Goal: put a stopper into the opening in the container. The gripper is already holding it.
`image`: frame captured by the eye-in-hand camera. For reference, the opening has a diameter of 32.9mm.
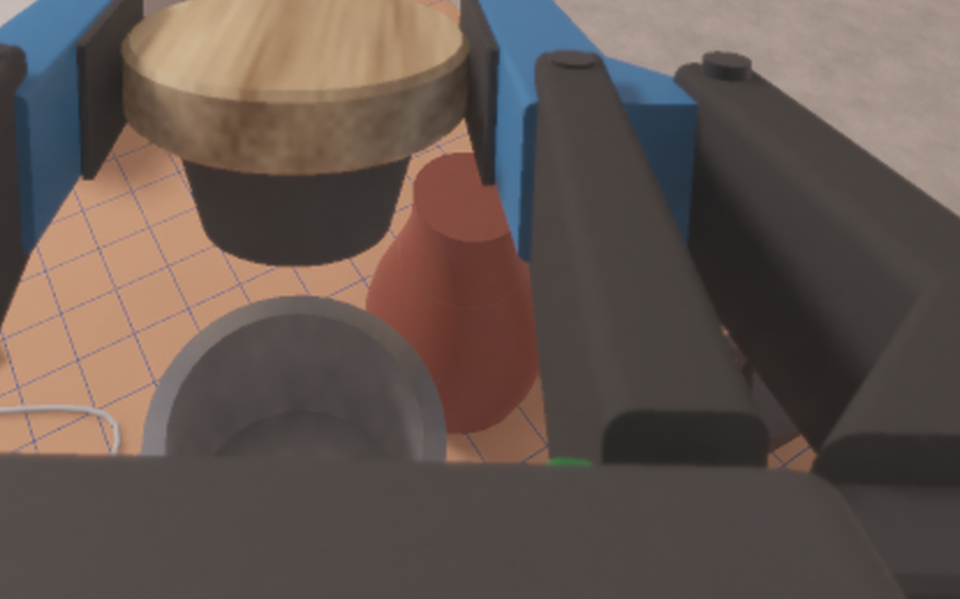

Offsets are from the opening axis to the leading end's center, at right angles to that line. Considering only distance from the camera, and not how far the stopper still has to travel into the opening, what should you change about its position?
Move it closer to the camera
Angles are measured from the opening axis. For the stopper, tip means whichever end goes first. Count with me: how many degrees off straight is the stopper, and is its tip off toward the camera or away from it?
23 degrees, toward the camera.
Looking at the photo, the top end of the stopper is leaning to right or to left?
right
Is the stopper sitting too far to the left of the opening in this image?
No
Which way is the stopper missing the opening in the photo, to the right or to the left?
It's missing it to the right.
